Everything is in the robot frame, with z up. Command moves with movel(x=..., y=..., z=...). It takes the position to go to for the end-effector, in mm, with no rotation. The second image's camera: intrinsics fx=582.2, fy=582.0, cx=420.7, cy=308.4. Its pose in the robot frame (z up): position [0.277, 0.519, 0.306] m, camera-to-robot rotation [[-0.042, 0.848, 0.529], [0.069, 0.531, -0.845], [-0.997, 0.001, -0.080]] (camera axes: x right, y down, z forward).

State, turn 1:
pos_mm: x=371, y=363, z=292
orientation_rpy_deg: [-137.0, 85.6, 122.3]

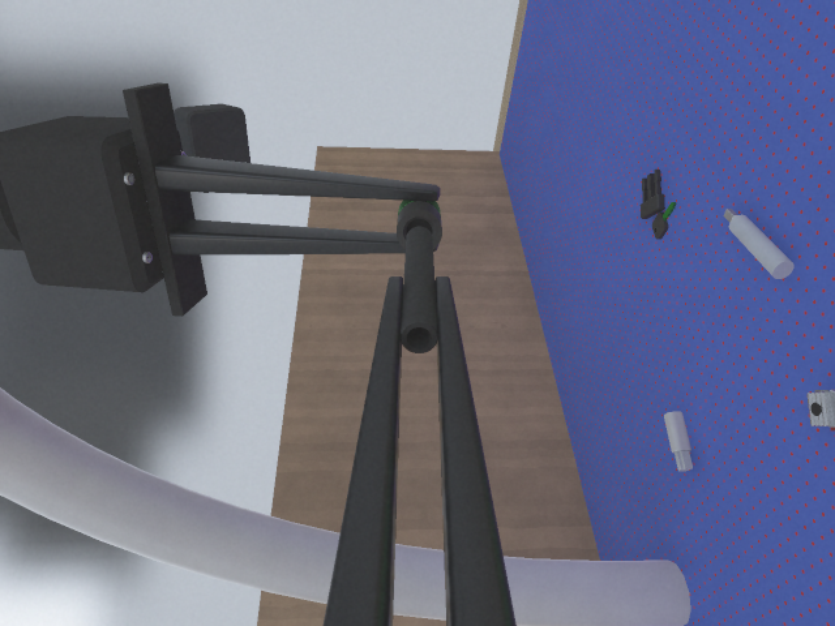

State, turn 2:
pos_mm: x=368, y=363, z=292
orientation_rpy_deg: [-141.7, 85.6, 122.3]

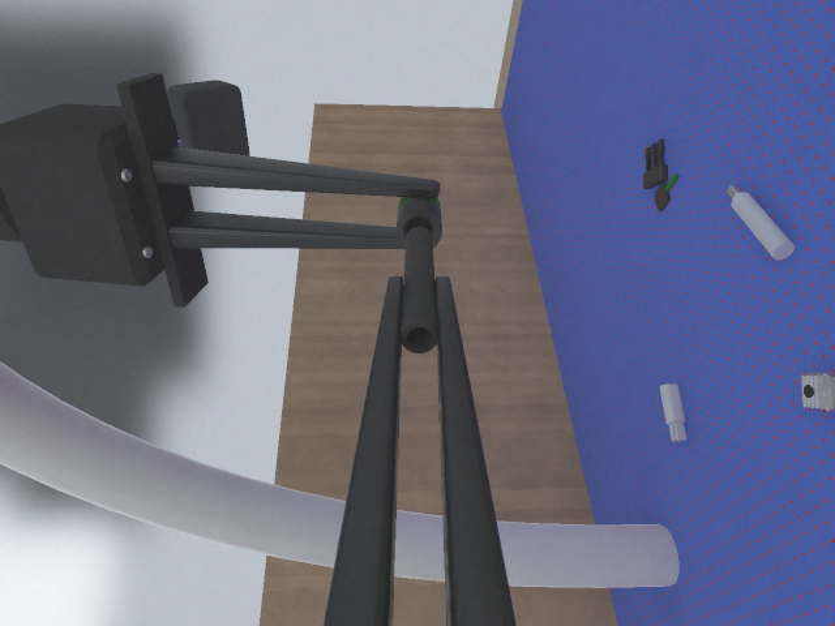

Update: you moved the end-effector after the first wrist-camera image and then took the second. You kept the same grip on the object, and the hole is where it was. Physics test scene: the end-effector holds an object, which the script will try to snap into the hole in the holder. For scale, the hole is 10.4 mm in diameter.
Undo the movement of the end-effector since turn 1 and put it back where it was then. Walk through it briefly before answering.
Now at x=368, y=363, z=292
Move by x=3, y=0, z=0
x: 368 + 3 = 371
y: 363 + 0 = 363
z: 292 + 0 = 292
So: movel(x=371, y=363, z=292)
